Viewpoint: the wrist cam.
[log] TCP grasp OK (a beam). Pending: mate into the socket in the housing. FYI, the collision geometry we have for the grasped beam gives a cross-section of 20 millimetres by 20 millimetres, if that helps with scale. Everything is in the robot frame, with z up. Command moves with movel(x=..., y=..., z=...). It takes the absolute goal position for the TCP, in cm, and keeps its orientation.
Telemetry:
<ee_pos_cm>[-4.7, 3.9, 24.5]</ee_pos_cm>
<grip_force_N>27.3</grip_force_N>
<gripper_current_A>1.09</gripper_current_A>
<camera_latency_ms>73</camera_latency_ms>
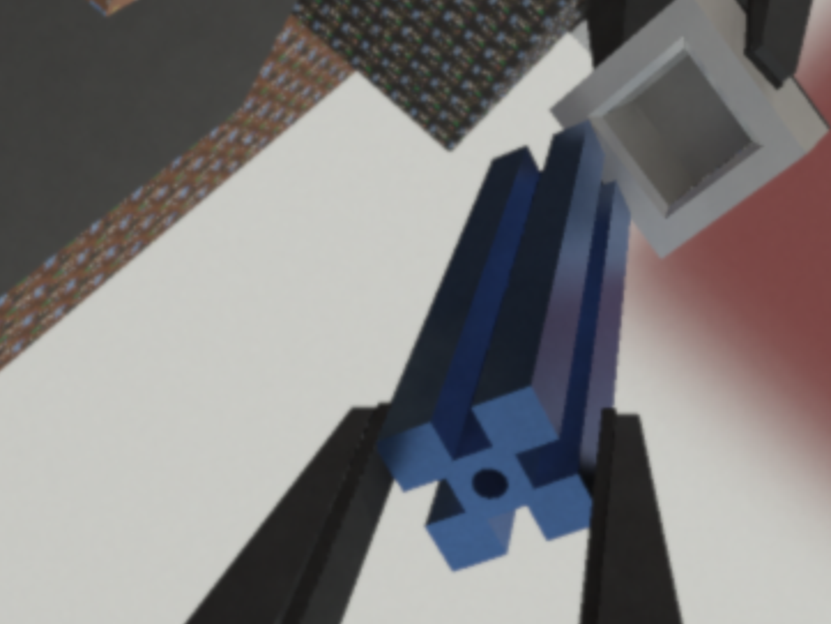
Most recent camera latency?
73 ms
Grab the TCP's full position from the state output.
[-4.7, 3.9, 24.5]
